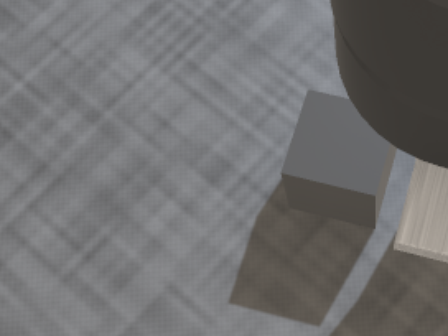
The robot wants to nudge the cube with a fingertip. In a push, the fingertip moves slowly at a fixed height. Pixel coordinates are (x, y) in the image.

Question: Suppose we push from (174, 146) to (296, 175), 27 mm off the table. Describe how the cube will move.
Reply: It slides, and turns counterclockwise by about 10° (seen from above).
